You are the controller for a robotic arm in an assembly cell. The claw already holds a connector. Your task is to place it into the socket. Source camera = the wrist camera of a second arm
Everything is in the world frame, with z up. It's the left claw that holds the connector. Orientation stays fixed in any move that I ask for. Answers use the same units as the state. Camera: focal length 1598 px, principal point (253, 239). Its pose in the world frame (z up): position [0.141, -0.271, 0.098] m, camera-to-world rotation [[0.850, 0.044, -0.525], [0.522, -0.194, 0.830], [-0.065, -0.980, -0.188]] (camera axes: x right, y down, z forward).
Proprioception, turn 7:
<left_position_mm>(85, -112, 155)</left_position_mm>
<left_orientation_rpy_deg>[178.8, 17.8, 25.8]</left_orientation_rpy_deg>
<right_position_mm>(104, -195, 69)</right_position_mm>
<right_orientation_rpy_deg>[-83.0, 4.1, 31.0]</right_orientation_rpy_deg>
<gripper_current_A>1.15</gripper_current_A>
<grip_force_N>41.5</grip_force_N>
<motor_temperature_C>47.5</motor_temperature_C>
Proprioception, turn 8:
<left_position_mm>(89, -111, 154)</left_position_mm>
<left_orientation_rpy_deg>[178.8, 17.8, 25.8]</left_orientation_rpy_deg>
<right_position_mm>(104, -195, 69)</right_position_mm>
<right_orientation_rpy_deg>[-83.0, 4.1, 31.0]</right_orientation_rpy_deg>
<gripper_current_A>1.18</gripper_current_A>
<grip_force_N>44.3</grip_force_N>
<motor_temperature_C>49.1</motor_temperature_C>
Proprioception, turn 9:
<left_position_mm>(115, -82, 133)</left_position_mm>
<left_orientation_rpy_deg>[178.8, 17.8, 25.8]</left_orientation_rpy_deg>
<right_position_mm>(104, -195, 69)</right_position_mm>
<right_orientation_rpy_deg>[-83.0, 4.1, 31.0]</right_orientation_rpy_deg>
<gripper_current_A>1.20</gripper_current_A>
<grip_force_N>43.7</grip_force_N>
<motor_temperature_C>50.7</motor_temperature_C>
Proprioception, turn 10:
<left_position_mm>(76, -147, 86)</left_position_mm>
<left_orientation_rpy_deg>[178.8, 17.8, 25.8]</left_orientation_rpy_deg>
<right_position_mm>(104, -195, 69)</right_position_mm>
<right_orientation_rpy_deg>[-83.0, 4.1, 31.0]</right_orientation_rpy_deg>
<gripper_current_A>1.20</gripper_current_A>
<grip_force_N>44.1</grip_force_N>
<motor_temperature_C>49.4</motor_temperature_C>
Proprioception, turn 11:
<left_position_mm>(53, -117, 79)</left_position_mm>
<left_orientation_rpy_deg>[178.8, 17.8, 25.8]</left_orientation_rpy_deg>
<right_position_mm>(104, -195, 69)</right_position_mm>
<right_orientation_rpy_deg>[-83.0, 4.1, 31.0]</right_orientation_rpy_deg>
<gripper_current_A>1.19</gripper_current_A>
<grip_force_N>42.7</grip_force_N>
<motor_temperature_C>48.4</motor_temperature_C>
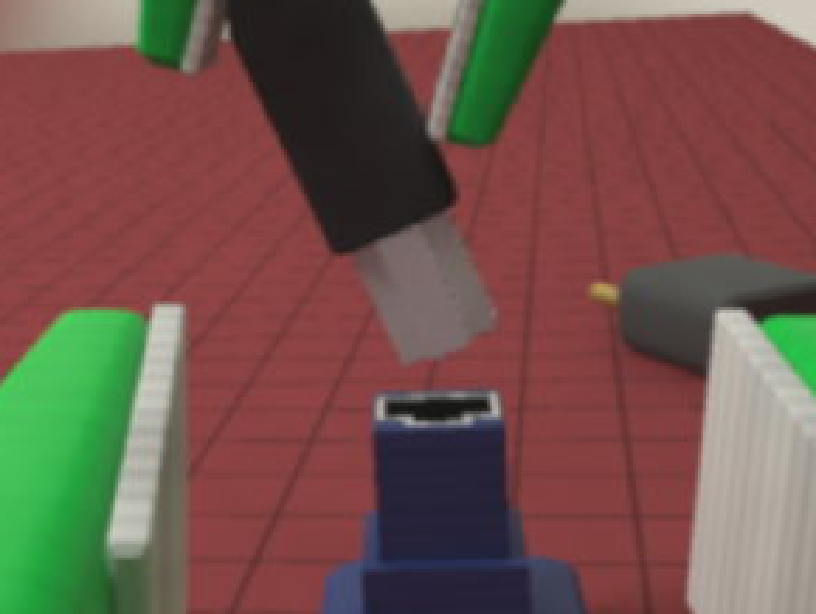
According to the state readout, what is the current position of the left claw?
(53, -117, 79)

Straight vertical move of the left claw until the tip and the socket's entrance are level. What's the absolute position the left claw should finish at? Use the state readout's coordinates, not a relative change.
(53, -117, 71)

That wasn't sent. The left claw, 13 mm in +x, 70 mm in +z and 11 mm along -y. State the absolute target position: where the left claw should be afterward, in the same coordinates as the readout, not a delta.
(66, -128, 149)

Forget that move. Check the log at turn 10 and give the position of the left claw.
(76, -147, 86)
